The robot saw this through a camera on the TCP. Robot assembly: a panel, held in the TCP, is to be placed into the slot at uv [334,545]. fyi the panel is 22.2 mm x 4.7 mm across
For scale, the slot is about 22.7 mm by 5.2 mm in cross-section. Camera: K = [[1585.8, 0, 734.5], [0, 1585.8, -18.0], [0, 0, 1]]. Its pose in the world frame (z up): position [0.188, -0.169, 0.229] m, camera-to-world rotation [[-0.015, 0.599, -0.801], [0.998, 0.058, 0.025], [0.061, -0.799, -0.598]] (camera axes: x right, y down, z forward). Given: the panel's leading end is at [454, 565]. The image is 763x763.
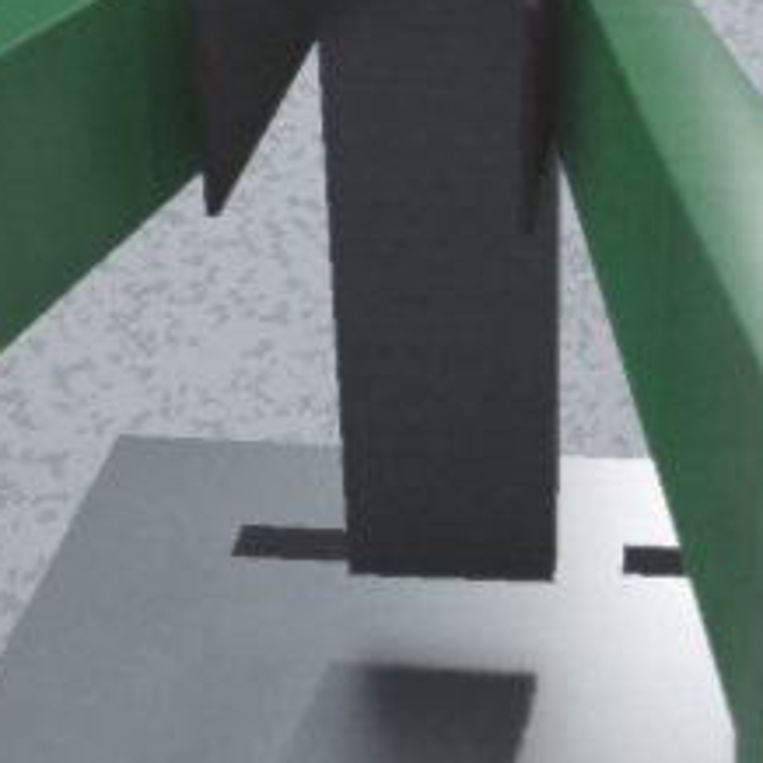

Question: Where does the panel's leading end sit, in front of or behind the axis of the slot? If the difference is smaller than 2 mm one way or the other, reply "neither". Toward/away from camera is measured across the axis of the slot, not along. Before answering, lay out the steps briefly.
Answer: Tip at [454, 565], slot at [334, 545]
Gap along the axis ≈ 7.3 mm
Pushed straight in, it lands at [455, 614]
Its miss has a component of 83.0 px toward the viewer
Scale that way ≈ 6.49 px/mm
Offset = 83.0 / 6.49 = 12.8 mm
Final answer: in front
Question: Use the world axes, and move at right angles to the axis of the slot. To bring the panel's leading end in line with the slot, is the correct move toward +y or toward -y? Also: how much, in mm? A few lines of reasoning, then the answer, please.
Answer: Move to the right ≈ -13.2 mm, along [-0.21, 0.98, -0.05]
Move away from the viewer ≈ 12.8 mm, along [-0.95, -0.22, -0.22]
y: -13.2 × 0.98 + 12.8 × -0.22 = -15.8 mm
Final answer: 15.8 mm -y
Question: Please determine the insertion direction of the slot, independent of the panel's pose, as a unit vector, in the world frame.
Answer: [0.23, 0.00, -0.97]
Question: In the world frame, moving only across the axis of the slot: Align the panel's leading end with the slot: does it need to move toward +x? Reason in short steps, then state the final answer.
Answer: Move to the right ≈ -13.2 mm, along [-0.21, 0.98, -0.05]
Move away from the viewer ≈ 12.8 mm, along [-0.95, -0.22, -0.22]
x: -13.2 × -0.21 + 12.8 × -0.95 = -9.4 mm
Final answer: no
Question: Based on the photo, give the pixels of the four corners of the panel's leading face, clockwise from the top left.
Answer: [358, 545], [558, 553], [554, 585], [348, 576]
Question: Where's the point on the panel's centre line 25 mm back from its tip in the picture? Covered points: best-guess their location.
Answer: [450, 379]
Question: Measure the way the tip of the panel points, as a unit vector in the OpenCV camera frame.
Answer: [-0.05, 0.91, 0.40]
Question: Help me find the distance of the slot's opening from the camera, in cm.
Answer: 20.2 cm
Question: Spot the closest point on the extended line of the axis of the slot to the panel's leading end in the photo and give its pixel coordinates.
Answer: [331, 496]
